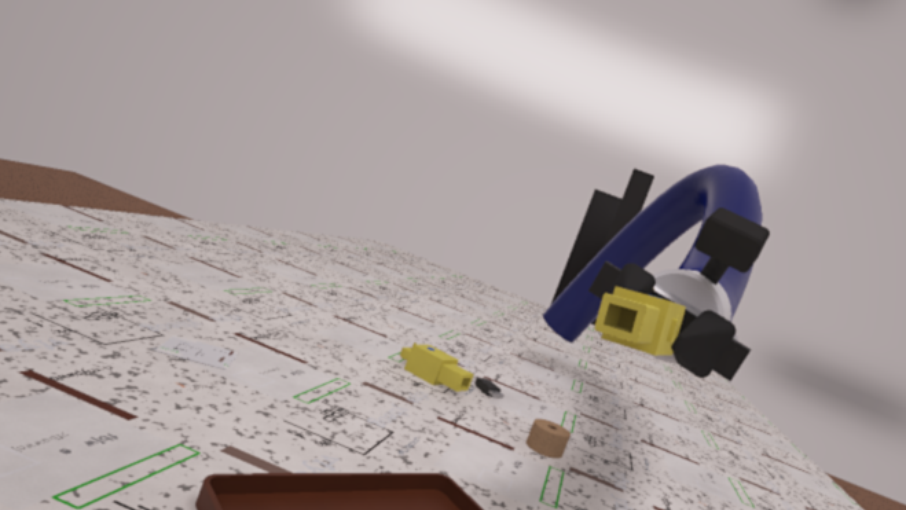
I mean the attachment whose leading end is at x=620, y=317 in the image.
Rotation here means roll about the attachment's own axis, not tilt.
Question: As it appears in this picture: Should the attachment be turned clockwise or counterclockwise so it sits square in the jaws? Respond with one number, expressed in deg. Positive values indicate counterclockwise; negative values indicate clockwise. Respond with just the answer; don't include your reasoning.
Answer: -16

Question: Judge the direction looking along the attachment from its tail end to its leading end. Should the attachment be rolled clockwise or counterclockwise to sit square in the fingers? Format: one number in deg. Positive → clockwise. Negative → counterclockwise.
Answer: -16

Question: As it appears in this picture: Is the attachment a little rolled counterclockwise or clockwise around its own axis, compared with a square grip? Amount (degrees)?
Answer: Counterclockwise, 16 degrees

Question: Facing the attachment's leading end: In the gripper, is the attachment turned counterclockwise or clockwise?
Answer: Counterclockwise
